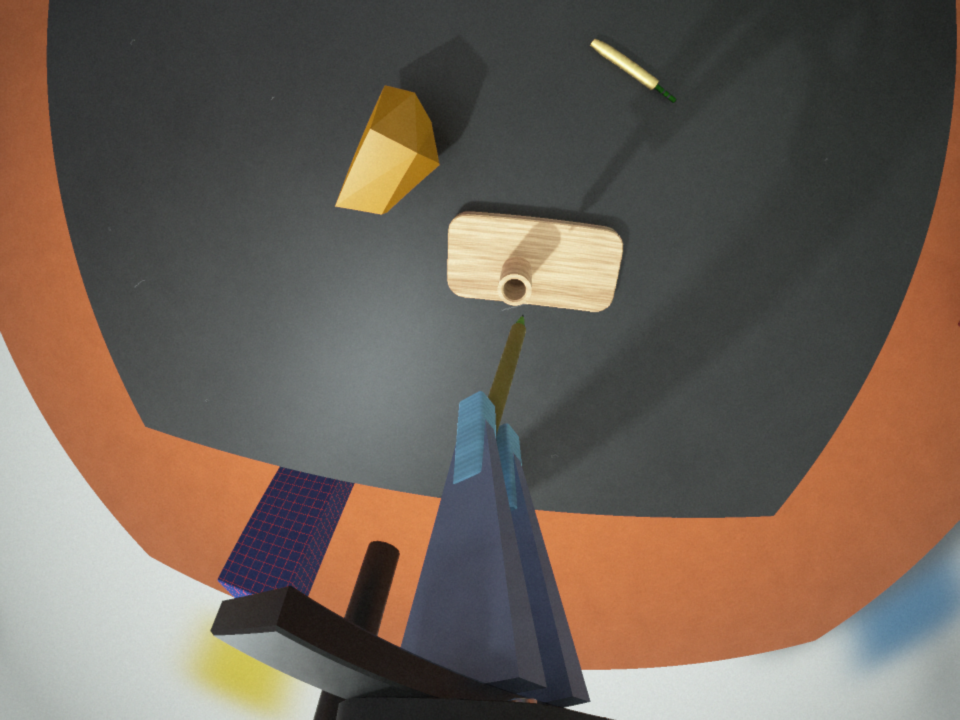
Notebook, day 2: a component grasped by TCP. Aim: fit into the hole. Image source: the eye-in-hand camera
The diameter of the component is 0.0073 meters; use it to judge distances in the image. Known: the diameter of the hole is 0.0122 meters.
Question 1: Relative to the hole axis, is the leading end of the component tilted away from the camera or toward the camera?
Toward
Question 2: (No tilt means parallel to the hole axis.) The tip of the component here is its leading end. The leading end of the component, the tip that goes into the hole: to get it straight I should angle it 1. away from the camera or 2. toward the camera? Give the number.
1
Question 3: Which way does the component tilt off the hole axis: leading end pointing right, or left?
Right
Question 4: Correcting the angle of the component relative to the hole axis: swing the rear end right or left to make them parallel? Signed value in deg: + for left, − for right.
-6
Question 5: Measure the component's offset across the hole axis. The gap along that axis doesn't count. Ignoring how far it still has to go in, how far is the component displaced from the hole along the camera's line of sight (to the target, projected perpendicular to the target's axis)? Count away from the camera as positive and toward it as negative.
+6.5 mm
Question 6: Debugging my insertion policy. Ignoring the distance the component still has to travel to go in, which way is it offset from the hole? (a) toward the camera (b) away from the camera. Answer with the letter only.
b
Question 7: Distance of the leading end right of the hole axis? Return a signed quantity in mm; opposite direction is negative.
5.6
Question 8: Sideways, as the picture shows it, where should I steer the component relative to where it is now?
Further left
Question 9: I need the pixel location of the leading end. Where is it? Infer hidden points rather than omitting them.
(523, 314)
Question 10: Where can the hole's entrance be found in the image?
(514, 290)
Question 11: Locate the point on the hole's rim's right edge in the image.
(526, 291)
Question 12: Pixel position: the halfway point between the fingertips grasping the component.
(490, 420)
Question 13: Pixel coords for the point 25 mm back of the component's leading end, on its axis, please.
(514, 343)
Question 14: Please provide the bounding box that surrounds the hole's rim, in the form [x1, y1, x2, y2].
[502, 279, 526, 300]
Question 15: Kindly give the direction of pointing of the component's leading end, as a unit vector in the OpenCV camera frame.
[0.24, -0.60, 0.76]
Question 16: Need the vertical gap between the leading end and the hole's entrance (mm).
14.4 mm
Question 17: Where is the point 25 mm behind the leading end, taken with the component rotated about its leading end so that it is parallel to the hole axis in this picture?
(521, 340)
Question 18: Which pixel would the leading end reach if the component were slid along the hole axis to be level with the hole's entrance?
(524, 302)
